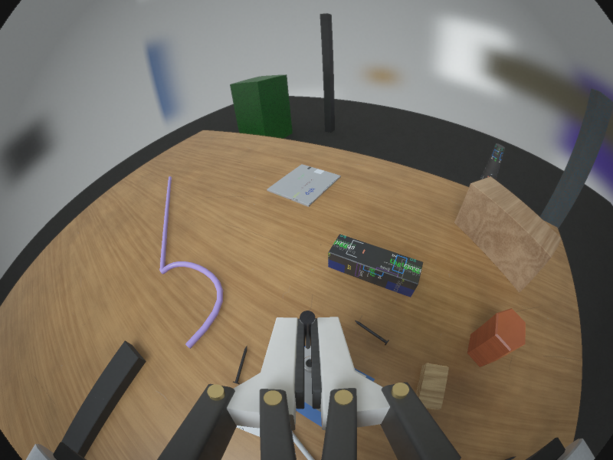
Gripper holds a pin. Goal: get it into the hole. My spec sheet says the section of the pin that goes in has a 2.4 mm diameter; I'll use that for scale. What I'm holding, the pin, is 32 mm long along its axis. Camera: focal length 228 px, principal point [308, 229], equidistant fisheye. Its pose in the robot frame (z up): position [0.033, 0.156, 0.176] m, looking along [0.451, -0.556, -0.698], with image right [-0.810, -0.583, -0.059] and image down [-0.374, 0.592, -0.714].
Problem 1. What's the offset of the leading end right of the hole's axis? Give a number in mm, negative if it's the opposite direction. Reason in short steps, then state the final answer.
Leading end at [307, 348], hole at [310, 363]
Gap along the axis ≈ 21.5 mm
Pushed straight in, it lands at [310, 359]
Its miss has a component of 0.2 px right
Scale that way ≈ 1.87 px/mm
Offset = 0.2 / 1.87 = 0.1 mm
Answer: 0.1

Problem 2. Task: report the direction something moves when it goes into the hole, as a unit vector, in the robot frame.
[0.00, 0.00, -1.00]

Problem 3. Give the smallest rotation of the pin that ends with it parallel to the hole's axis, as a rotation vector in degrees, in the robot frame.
[-5, 0, 0]

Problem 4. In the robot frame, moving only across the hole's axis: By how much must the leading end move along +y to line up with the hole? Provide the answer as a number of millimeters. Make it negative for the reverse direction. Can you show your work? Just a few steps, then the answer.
Move right ≈ -0.1 mm, along [-0.81, -0.58, 0.00]
Move down in the image ≈ 2.2 mm, along [-0.58, 0.81, 0.00]
y: -0.1 × -0.58 + 2.2 × 0.81 = 1.8 mm
Answer: 1.8

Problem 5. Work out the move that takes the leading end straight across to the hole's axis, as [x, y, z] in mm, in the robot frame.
[-1.2, 1.9, 0.0]

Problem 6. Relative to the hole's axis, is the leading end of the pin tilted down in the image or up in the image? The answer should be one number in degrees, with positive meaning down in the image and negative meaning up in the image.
4

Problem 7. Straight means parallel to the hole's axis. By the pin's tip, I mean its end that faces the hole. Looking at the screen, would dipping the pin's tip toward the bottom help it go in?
No

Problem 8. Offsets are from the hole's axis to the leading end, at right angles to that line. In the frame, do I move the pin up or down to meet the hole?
down

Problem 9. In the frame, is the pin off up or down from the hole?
up

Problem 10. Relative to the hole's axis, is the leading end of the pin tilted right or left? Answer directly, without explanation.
left

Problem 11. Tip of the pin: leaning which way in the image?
Left
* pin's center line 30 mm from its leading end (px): [307, 320]
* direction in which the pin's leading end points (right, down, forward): [0.00, 0.76, 0.65]
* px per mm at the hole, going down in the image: 1.7
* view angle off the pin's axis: 20 degrees
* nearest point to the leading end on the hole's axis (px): [307, 353]
